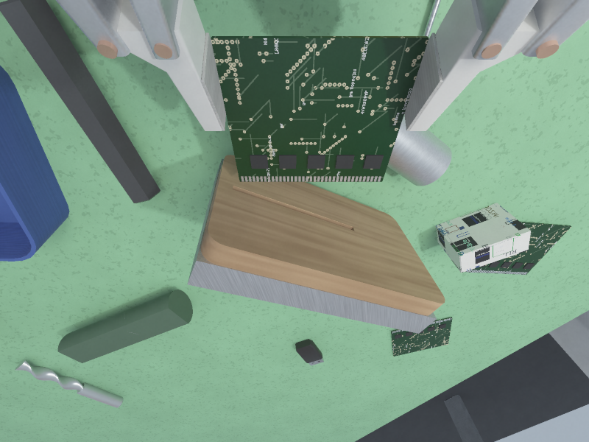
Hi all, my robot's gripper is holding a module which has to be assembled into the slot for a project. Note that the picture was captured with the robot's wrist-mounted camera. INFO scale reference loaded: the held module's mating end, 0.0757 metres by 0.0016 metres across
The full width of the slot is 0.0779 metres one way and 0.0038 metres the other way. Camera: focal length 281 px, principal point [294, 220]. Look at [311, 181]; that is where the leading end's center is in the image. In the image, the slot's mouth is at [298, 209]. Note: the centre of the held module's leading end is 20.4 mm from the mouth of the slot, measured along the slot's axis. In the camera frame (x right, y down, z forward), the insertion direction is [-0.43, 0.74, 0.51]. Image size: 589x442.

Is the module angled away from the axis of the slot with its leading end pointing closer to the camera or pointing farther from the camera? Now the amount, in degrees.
23° farther
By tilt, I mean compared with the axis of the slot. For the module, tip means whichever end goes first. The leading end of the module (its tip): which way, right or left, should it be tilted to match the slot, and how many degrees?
Left, 19°
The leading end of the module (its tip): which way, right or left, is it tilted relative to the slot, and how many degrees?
Right, 19°
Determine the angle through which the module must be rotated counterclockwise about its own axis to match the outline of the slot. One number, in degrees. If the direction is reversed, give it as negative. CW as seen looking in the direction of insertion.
3
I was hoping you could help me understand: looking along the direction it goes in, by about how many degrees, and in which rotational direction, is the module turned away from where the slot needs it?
3° clockwise
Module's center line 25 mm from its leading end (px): [313, 140]
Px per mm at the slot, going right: 1.7
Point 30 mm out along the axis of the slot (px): [323, 166]
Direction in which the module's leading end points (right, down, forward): [0.00, 0.64, 0.77]
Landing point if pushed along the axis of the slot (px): [294, 210]
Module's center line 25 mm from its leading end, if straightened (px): [334, 139]
